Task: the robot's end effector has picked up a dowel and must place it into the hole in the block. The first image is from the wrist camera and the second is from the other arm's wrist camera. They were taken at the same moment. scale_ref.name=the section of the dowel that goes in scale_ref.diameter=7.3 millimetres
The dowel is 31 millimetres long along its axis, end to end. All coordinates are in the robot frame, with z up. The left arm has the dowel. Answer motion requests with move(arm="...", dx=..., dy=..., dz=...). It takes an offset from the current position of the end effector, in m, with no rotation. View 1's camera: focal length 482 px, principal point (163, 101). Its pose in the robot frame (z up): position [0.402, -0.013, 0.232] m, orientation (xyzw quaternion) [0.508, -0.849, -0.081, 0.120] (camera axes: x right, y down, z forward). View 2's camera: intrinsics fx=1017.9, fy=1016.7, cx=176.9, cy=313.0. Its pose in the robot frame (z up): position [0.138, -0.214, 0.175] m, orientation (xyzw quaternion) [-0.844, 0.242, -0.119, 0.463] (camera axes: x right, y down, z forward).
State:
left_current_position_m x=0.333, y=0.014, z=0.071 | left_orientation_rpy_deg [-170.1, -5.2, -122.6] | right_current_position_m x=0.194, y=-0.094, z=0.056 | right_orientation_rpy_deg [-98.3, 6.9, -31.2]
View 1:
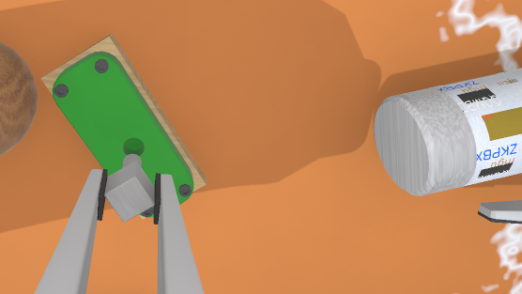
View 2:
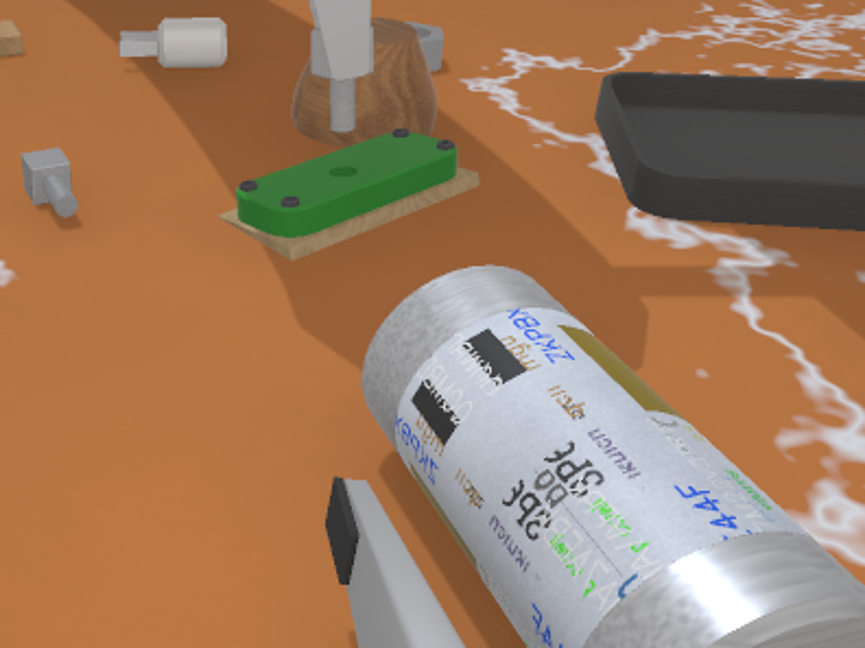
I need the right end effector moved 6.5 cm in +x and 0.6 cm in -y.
move(arm="right", dx=0.065, dy=-0.006, dz=0.000)

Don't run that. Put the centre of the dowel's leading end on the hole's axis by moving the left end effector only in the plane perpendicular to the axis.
move(arm="left", dx=0.000, dy=0.000, dz=0.000)

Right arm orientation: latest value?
[-98.3, 6.9, -31.2]
